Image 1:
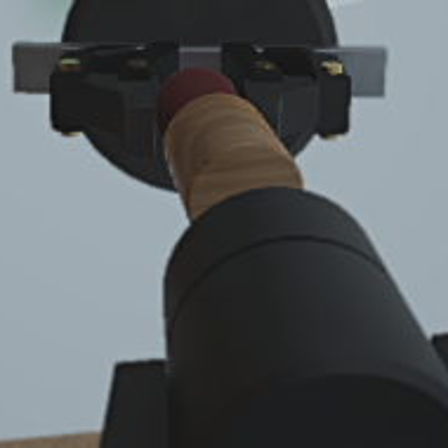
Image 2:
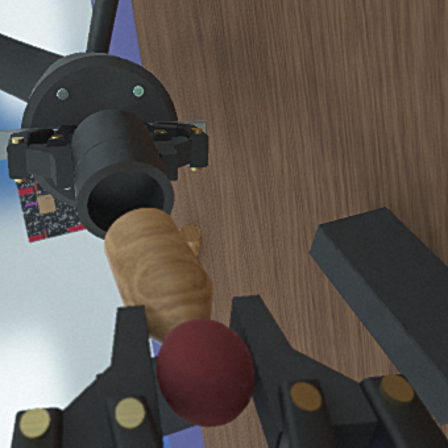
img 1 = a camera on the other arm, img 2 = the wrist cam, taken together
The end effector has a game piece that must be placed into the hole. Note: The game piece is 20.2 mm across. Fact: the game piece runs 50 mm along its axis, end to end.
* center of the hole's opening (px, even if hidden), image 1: [271, 288]
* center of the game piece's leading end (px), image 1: [246, 200]
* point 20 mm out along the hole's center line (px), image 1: [251, 223]
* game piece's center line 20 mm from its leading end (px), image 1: [219, 150]
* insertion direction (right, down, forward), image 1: [0.06, 0.21, -0.98]
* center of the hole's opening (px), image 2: [126, 203]
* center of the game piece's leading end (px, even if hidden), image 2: [140, 239]
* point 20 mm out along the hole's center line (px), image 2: [137, 247]
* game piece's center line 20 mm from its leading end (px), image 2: [166, 292]
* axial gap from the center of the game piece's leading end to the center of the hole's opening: 21.0 mm
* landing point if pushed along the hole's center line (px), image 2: [128, 193]
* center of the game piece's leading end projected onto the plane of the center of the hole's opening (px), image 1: [266, 265]
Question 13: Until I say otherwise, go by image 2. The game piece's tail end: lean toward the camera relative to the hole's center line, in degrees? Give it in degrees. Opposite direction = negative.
1
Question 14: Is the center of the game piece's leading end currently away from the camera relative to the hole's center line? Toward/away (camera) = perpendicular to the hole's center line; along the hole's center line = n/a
no
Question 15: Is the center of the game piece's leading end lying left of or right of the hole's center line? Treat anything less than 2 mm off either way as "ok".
ok
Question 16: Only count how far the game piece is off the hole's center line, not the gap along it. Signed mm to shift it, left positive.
1.4 mm
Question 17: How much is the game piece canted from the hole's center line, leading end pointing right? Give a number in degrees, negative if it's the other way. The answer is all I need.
-7
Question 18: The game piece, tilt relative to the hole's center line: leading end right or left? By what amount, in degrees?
left, 7 degrees
